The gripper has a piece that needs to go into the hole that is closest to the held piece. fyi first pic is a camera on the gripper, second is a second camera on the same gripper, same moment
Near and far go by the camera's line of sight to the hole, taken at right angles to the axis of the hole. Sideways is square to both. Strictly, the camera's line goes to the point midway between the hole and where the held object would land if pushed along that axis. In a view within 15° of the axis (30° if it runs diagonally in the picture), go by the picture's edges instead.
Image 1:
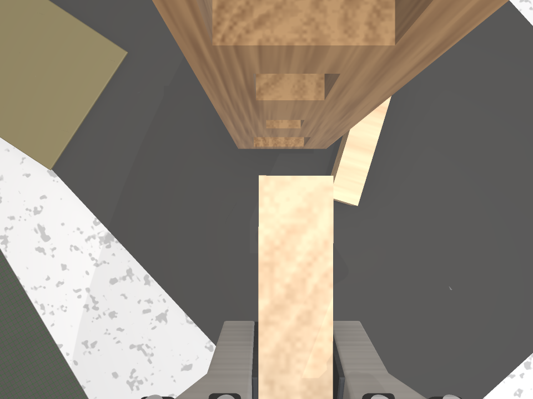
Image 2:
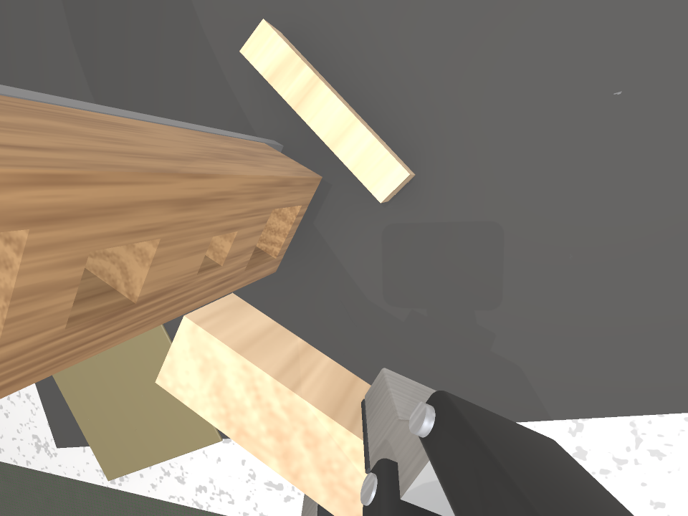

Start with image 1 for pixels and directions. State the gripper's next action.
It's lined up and straight, so push it straight in.
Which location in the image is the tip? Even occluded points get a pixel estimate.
[292, 177]
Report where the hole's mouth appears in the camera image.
[293, 88]
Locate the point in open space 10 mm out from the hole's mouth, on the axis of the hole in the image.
[293, 123]
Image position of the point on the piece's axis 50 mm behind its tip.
[292, 350]
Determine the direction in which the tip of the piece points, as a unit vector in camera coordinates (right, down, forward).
[0.00, -1.00, -0.01]
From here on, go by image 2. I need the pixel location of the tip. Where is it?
[196, 334]
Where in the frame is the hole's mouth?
[115, 281]
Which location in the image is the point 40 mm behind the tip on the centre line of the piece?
[332, 430]
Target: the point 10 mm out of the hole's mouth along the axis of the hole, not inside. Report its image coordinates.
[145, 302]
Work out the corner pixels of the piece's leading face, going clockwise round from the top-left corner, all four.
[183, 315], [232, 292], [206, 350], [155, 382]
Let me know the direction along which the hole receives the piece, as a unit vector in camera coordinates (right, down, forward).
[-0.84, -0.52, 0.17]
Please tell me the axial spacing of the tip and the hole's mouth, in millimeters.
25 mm
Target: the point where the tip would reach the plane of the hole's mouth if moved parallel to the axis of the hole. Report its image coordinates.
[118, 280]
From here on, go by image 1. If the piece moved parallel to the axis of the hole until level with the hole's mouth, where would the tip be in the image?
[293, 89]
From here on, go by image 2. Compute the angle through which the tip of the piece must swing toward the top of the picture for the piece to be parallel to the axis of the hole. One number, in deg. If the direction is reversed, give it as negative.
0
